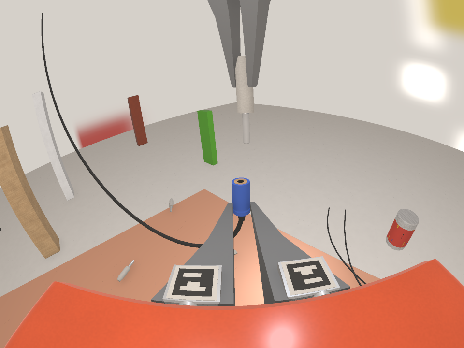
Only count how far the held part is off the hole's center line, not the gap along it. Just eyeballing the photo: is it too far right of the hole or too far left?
It's too far right.
